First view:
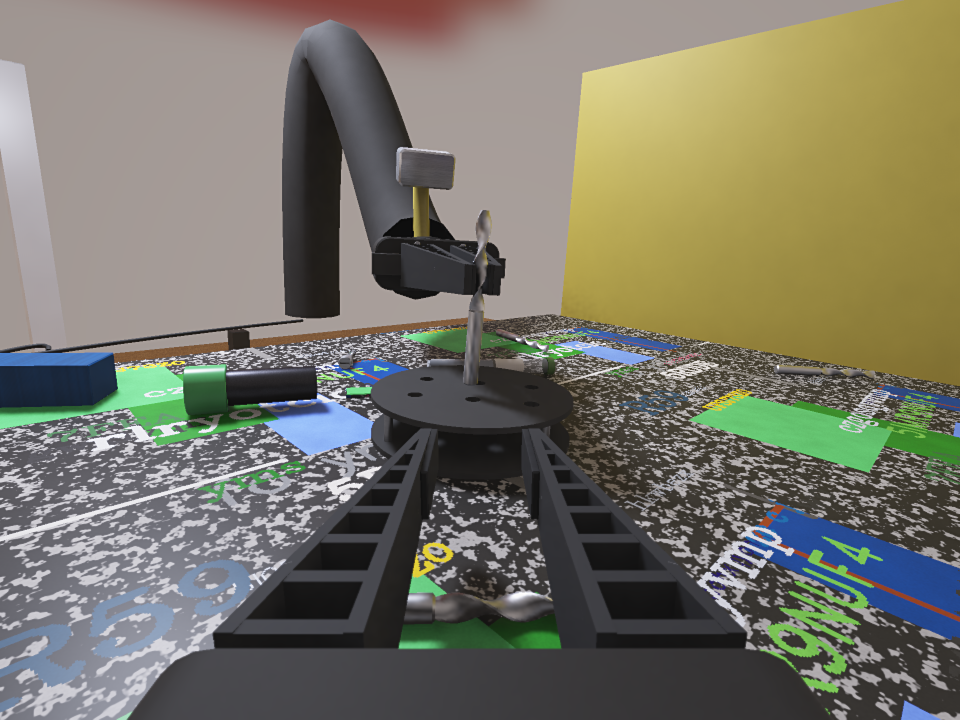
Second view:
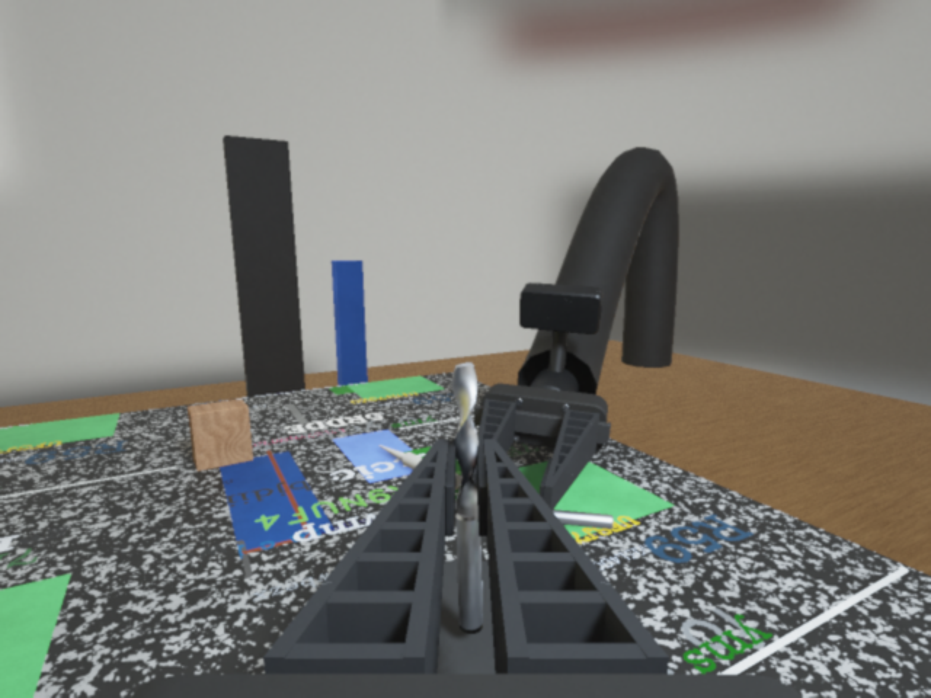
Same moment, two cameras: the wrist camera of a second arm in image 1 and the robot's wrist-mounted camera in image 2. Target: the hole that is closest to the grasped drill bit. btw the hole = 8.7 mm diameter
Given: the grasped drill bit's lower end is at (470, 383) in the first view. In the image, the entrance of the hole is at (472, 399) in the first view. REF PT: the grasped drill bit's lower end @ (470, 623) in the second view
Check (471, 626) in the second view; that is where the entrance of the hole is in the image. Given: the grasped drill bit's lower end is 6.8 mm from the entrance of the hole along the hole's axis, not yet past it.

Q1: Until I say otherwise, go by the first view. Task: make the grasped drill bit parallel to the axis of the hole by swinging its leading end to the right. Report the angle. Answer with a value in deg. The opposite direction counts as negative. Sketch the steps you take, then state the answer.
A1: Leading end at (470, 383)
50 mm back along its center line: (477, 296)
If it were straight, that would be at (474, 295)
The difference has a component of 3.3 px to the right
At about 1.85 px/mm, that's 3.3 / 1.85 = 1.8 mm
Its top leans asin(1.8 / 50) = 2° that way, so its leading end points to the left
Final answer: 2
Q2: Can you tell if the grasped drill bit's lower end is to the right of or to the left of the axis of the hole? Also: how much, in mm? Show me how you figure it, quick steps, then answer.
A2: Leading end at (470, 383), hole at (472, 399)
Gap along the axis ≈ 6.8 mm
Pushed straight in, it lands at (469, 395)
Its miss has a component of 3.3 px to the left
Scale that way ≈ 1.77 px/mm
Offset = 3.3 / 1.77 = 1.9 mm
Final answer: Left, 1.9 mm
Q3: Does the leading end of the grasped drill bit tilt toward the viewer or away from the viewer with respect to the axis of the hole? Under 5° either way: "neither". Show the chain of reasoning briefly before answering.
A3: If it were straight, the grasped drill bit would be seen about 73° from end-on
It's seen about 72° from end-on
Its top leans 73 - 72 = 1° toward the viewer, so its leading end points away from the viewer
Final answer: neither
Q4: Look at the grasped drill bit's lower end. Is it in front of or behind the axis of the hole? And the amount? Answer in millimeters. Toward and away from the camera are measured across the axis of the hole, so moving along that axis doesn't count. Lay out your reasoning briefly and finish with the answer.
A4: The first view: leading end at (470, 383), hole at (472, 399)
The second view: leading end at (470, 623), hole at (471, 626)
Let g be the gap along the axis, d the offset away from the first view's camera, and s the offset to the right in the first view
s ≈ -1.8 mm
In the first view it looks 8.7 mm out along the axis: 0.95 g + 0.32 d = 8.7
In the second view it looks 0.7 mm out along the axis: 0.78 g - 0.61 d + 0.16 s = 0.7
Solving: g = 6.8 mm, d = 7.1 mm
Final answer: Behind, 7.1 mm
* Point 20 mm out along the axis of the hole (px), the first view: (474, 364)
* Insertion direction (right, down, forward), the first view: [-0.05, 0.97, 0.24]
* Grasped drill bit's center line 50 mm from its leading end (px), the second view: (467, 492)
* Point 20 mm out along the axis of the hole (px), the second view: (471, 578)
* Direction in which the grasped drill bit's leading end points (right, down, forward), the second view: [0.03, 0.98, 0.18]
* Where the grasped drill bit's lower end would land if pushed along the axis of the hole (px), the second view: (470, 640)
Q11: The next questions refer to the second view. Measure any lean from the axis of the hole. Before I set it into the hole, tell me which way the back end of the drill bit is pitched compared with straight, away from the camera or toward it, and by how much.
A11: Away from the camera by 2°
